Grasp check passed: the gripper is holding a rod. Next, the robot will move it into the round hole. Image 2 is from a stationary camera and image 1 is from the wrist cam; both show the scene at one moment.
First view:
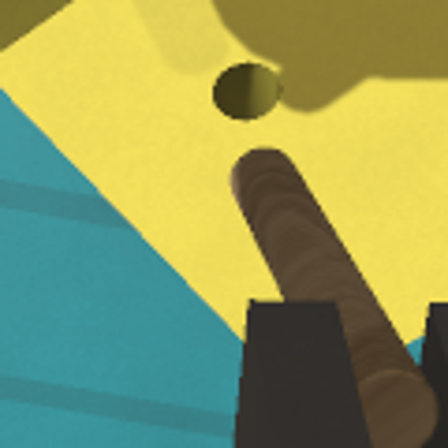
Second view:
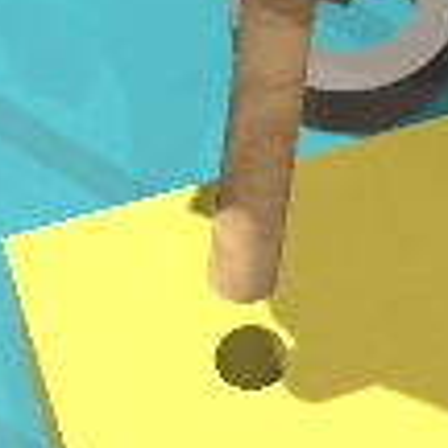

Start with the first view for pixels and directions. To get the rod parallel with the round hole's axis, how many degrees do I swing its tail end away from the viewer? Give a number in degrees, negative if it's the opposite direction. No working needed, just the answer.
17
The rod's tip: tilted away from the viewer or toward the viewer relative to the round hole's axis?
Away
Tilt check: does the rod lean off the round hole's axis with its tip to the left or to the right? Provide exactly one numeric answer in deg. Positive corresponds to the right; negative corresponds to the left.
-5
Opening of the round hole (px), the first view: (246, 91)
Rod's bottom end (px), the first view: (263, 179)
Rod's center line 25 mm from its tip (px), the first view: (306, 258)
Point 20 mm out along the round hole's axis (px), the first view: (269, 198)
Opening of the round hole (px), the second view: (251, 357)
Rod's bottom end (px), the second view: (241, 280)
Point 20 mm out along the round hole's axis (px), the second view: (241, 264)
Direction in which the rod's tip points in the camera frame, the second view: [-0.11, 0.71, 0.69]
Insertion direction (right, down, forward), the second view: [0.02, 0.49, 0.87]
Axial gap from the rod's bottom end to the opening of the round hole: 16.5 mm
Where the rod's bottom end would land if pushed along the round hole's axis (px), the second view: (250, 357)
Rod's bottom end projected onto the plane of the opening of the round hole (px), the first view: (245, 91)
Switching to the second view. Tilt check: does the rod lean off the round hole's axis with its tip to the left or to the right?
Left
